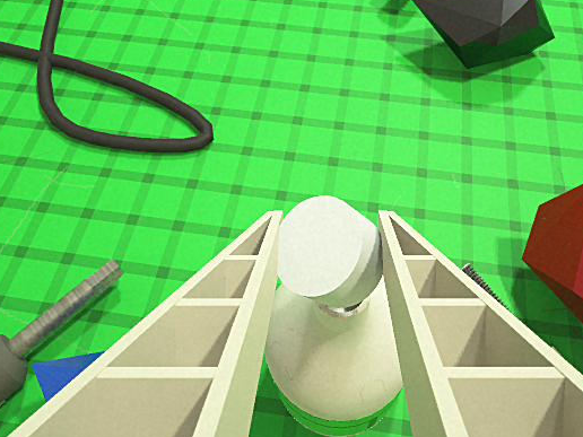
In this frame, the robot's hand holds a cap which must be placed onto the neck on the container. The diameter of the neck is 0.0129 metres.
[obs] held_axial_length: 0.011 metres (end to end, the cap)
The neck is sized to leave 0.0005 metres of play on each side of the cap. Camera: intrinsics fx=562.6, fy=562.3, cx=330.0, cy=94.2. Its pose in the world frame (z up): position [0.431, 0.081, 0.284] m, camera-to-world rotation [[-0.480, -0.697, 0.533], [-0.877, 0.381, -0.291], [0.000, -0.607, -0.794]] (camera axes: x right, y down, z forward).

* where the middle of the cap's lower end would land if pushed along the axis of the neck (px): (342,287)

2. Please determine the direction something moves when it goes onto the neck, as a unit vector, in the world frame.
[0.00, 0.00, -1.00]

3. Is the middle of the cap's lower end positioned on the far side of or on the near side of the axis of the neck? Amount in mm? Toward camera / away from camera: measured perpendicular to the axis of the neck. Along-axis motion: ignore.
0.0 mm
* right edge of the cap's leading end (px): (386,256)
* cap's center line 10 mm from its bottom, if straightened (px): (344,238)
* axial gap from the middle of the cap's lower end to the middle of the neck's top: 16.2 mm
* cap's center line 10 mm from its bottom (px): (319,246)
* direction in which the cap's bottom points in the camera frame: [0.45, 0.47, 0.76]

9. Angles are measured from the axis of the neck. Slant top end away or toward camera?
away

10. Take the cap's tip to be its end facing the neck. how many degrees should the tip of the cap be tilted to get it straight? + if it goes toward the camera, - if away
+7.7°

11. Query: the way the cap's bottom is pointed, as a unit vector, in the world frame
[-0.13, -0.44, -0.89]

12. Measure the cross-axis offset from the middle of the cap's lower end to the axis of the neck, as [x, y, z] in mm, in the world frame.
[0.1, 0.0, 0.0]
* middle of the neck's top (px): (341,287)

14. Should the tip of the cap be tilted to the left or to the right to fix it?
The tip should be tilted to the left.

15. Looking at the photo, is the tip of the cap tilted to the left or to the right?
To the right.
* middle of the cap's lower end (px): (343,259)
